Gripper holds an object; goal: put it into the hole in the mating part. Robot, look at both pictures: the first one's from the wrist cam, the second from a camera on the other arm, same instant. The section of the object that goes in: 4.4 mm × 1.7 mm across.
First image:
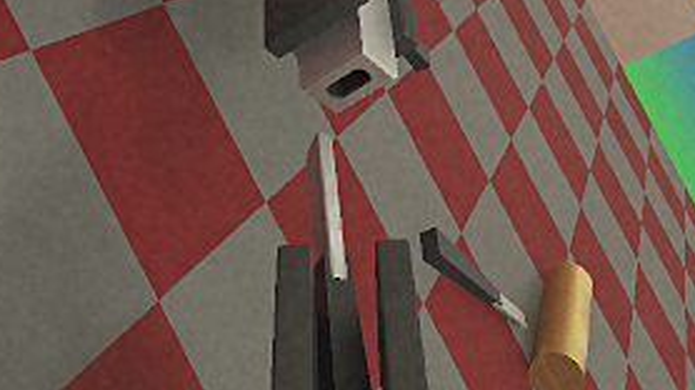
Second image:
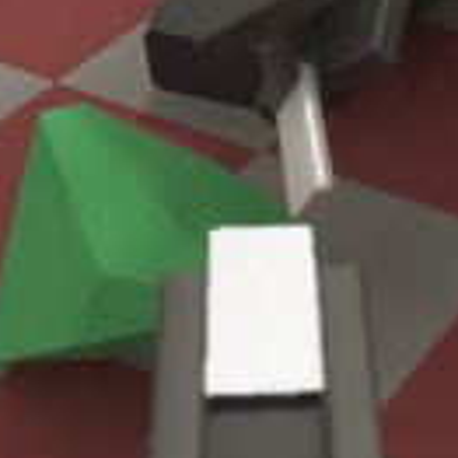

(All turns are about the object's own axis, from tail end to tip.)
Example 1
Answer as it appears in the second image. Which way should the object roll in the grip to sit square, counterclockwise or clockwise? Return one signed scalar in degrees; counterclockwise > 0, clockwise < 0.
-20
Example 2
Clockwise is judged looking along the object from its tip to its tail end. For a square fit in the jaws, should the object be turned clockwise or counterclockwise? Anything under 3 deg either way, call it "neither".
Clockwise
